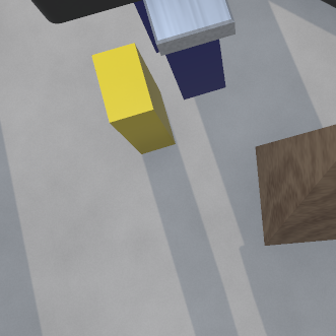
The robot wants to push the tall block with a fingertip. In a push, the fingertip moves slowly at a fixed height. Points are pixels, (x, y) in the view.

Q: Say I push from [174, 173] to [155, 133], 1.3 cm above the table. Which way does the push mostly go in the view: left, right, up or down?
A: up

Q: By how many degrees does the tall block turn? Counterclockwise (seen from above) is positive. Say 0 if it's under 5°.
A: 0
